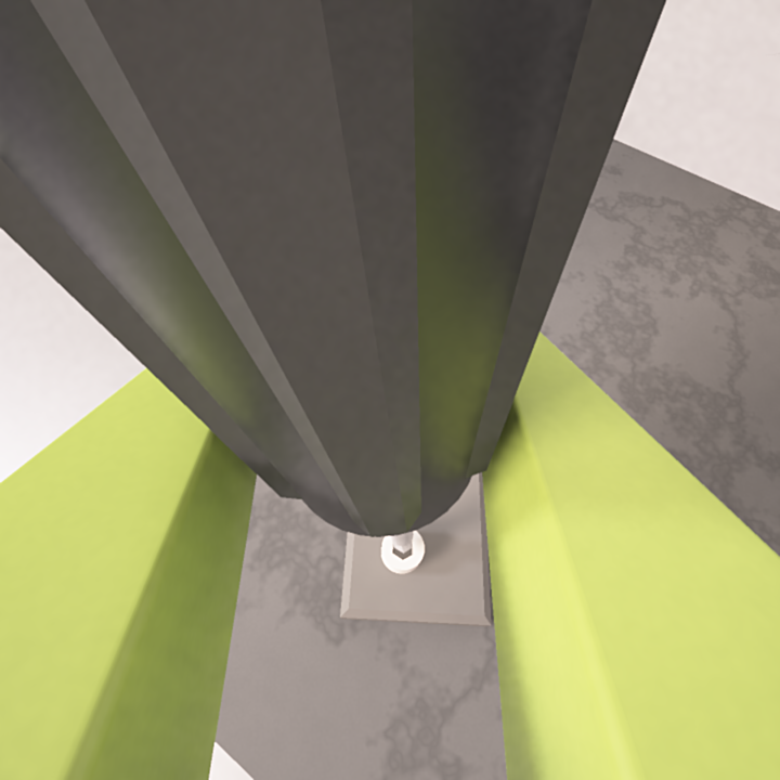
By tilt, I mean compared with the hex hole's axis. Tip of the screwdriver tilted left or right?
Right
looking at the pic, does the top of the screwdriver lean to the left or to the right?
left
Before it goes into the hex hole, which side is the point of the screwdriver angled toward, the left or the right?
It's angled toward the right.
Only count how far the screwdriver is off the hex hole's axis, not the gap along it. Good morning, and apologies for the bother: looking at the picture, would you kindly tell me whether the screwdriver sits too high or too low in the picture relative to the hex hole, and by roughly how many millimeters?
Too high, by 1 mm
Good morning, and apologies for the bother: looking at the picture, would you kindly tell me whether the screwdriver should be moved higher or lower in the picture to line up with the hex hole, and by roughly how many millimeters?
Lower, by 1 mm
